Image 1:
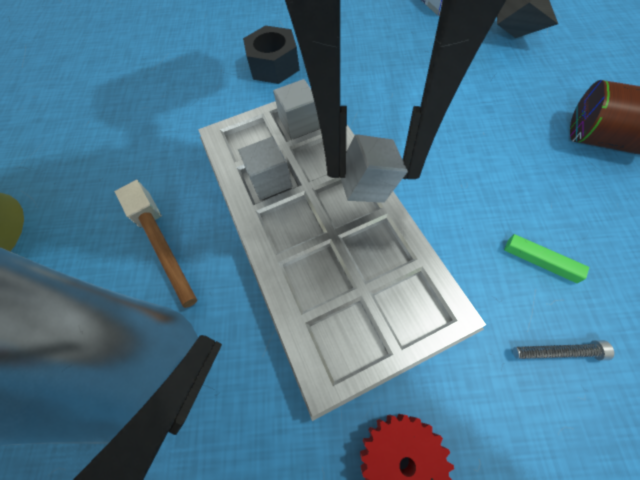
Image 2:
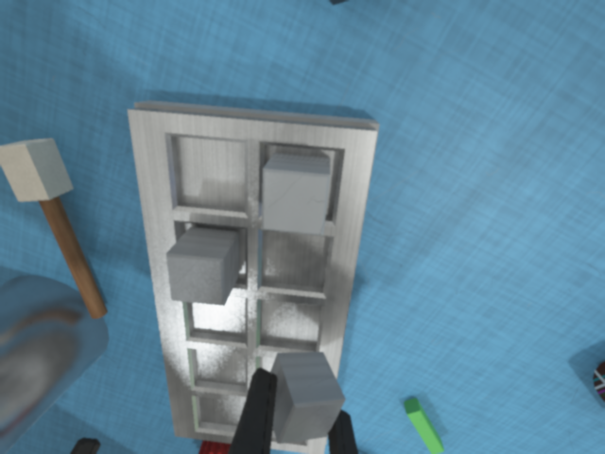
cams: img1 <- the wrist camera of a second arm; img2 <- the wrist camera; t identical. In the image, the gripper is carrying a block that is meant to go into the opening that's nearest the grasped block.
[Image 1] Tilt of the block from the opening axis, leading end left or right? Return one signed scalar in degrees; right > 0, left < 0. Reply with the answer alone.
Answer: -21.0
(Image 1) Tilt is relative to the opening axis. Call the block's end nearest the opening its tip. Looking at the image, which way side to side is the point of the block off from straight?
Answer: Left
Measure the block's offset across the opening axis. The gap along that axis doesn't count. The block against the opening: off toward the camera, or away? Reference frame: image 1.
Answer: toward the camera
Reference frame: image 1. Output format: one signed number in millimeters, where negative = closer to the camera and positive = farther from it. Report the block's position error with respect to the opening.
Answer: -3
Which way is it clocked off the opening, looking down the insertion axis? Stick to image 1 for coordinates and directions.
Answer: Clockwise
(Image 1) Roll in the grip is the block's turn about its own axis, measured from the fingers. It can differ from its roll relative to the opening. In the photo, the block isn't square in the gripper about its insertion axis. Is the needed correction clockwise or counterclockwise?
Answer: Clockwise
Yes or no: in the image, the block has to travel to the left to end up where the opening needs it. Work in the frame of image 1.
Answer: Yes
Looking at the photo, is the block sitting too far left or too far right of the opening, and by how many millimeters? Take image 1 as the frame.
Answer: Too far right, 6 mm
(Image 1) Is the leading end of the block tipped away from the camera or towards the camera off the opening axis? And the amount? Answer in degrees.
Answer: 10.3° towards
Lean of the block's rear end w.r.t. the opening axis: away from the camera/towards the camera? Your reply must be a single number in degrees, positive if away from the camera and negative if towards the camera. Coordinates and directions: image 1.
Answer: +10.3
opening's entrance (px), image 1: [346, 197]
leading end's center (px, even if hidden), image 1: [360, 186]
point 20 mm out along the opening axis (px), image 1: [347, 171]
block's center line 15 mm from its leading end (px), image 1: [375, 161]
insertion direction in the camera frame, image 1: [0.05, 0.44, 0.90]
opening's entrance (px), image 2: [289, 328]
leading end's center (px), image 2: [292, 369]
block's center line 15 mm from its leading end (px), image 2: [306, 407]
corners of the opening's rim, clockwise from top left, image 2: [260, 301], [321, 308], [315, 354], [259, 347]
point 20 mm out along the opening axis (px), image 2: [281, 370]
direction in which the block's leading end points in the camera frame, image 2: [-0.32, -0.46, 0.83]
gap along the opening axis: 14 mm
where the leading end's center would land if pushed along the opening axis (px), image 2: [296, 340]
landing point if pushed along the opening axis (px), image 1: [358, 203]
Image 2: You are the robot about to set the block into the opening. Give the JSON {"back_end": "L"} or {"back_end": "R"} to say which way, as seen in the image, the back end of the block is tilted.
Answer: {"back_end": "R"}
